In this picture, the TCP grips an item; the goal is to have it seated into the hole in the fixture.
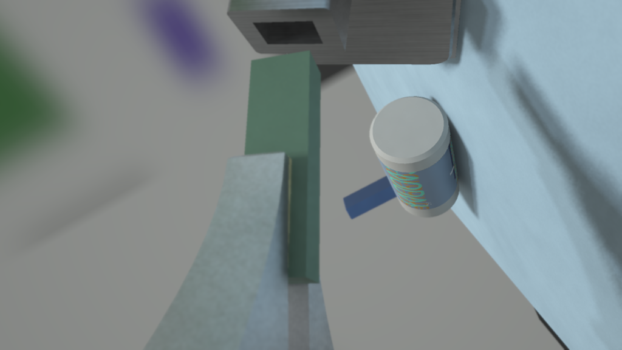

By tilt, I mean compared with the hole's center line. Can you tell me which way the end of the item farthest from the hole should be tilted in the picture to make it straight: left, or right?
Left
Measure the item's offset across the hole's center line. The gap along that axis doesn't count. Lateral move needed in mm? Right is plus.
-1 mm
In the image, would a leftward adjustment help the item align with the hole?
Yes
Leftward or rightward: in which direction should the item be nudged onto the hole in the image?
Leftward
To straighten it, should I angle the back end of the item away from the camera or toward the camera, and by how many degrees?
Away from the camera, 10 degrees
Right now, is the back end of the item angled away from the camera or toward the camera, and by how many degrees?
Toward the camera, 10 degrees
